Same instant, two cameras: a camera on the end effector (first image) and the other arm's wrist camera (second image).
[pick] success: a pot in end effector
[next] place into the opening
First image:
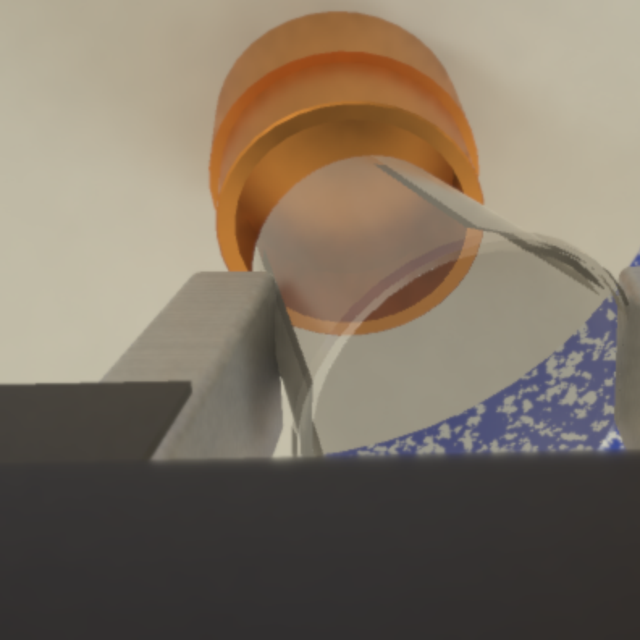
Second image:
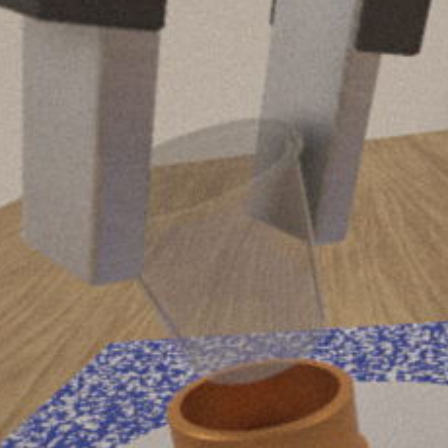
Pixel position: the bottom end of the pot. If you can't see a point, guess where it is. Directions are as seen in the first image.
[359, 255]

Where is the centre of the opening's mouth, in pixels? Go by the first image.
[353, 226]

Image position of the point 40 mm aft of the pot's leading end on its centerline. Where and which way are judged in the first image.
[469, 395]

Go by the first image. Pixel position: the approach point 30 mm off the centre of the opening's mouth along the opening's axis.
[367, 325]

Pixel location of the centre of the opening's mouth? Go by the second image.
[260, 393]

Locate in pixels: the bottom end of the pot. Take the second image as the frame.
[259, 337]

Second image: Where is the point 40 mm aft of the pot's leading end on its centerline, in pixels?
[194, 180]

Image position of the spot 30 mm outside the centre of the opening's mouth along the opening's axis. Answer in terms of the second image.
[240, 274]

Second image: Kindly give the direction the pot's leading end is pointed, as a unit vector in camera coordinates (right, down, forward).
[0.28, 0.77, 0.57]

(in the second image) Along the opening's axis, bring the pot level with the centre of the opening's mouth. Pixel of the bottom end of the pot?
[269, 396]

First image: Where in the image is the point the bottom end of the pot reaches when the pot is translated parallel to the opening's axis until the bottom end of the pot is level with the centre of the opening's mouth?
[353, 210]

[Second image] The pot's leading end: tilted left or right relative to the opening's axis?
right

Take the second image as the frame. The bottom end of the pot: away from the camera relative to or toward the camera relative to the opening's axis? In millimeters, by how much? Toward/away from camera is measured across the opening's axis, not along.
toward, 2.3 mm

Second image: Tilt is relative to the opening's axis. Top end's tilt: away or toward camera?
toward

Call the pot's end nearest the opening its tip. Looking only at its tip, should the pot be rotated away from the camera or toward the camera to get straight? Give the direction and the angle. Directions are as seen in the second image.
Toward the camera, 12°
